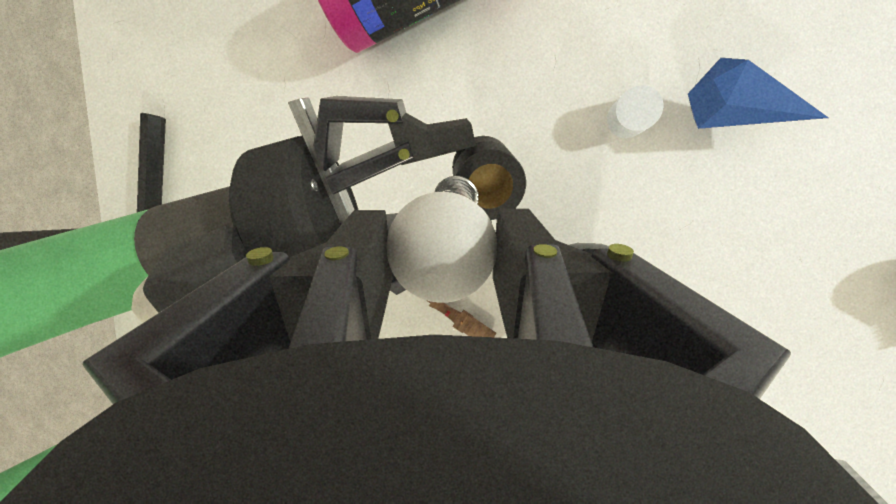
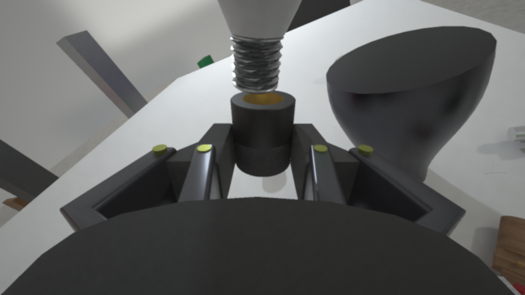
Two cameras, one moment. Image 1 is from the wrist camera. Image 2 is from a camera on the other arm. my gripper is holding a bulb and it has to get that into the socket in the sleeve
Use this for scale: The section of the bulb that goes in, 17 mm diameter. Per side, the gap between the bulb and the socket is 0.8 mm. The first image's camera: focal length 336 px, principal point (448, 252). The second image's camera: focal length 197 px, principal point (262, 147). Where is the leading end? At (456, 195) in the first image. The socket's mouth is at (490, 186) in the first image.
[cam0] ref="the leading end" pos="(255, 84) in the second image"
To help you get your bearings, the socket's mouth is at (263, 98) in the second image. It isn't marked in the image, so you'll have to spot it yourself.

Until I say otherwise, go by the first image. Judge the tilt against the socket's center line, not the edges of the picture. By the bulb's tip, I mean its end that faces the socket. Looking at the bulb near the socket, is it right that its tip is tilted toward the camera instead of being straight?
Yes
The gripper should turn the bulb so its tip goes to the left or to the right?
So the tip goes to the left.
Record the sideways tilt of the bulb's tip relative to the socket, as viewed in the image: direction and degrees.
Right, 9°
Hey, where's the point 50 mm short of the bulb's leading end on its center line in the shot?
(434, 275)
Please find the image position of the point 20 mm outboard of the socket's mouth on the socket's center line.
(497, 203)
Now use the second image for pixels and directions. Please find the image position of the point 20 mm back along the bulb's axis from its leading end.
(257, 20)
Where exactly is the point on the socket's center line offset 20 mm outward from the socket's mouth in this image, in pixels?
(263, 48)
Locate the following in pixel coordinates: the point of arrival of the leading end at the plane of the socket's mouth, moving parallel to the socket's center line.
(255, 108)
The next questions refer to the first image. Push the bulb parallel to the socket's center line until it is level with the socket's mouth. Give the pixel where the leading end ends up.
(455, 188)
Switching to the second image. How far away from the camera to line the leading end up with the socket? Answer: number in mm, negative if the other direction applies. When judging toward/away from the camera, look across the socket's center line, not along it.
14
